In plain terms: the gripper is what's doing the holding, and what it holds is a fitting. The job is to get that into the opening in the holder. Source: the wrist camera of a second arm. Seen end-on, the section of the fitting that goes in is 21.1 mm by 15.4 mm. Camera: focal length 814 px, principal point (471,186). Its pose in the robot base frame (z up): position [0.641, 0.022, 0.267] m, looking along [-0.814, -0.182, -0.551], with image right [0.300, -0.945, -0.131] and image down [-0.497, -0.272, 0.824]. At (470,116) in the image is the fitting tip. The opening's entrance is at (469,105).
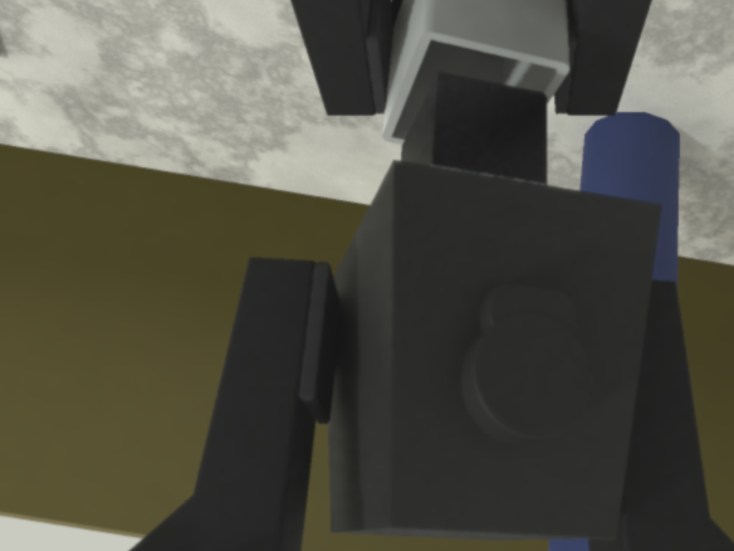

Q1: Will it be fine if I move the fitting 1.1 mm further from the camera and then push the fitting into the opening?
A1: Not yet. Swing the fitting's tail end 7° nearer to the camera, pivoting on its tip. Then make that move, and slide it straight in.
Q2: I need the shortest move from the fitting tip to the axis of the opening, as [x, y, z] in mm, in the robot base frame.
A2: [-1.1, -0.2, 0.0]
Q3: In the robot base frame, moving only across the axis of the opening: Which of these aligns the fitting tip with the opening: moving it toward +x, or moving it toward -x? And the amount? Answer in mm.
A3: -x, 1.1 mm
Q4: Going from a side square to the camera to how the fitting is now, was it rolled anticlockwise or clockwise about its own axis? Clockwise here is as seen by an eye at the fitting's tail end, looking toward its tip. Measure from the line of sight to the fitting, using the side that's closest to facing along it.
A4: Clockwise
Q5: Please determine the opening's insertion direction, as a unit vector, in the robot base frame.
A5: [0.01, 0.11, -0.99]
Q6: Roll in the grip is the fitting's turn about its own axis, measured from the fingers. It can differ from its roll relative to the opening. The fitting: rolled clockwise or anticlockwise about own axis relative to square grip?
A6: Clockwise
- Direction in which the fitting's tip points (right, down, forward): [0.04, -0.91, 0.41]
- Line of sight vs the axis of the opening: 53°
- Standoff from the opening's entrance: 2.8 mm
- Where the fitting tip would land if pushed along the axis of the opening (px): (470,101)
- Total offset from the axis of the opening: 1.1 mm
